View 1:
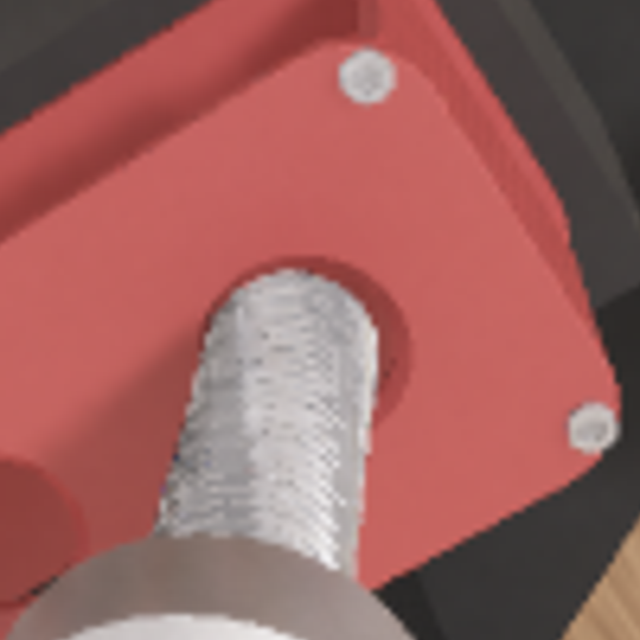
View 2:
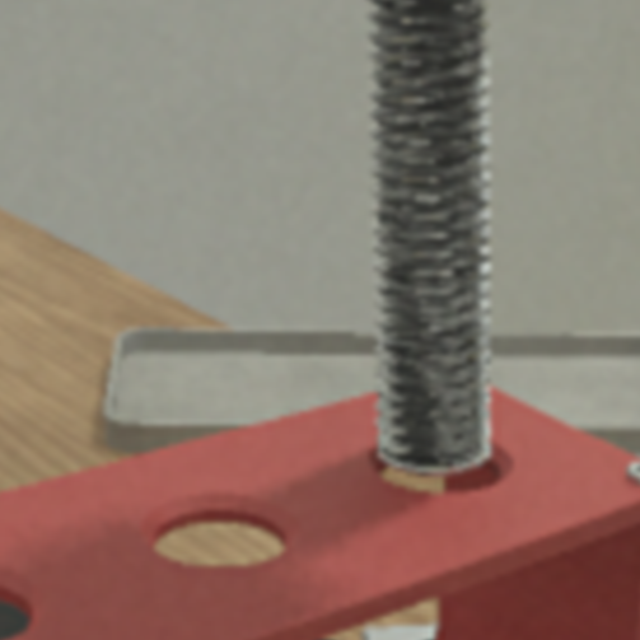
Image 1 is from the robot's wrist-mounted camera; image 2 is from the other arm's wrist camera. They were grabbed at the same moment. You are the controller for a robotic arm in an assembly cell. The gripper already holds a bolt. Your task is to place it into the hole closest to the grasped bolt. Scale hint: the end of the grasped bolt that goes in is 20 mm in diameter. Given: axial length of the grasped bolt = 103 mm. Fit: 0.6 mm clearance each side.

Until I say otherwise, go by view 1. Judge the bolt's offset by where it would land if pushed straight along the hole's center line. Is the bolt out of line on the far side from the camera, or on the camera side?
On the camera side, 1.4 mm.
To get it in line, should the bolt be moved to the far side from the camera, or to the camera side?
To the far side from the camera, 1.4 mm.
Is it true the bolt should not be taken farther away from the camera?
No
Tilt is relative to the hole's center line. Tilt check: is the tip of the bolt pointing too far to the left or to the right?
right
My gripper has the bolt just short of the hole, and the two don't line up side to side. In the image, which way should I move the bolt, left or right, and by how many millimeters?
Right, 1.2 mm
